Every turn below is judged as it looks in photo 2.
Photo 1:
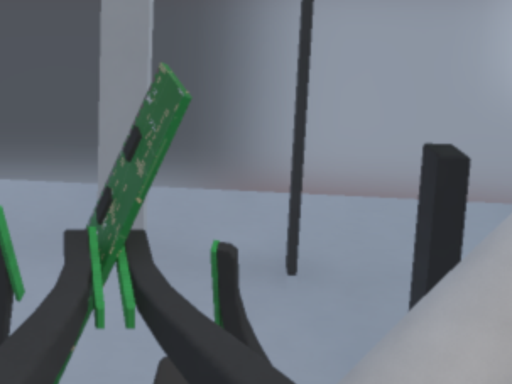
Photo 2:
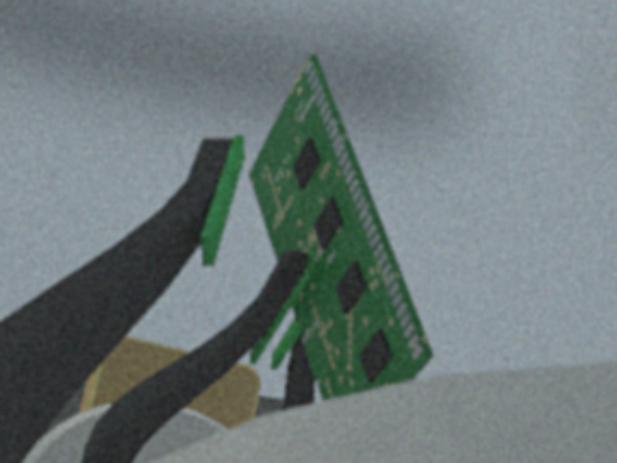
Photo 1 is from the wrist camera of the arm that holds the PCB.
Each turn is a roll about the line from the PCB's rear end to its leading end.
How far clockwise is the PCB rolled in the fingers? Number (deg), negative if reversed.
-23
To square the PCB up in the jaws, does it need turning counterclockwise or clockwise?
Clockwise
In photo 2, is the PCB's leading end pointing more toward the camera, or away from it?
Toward
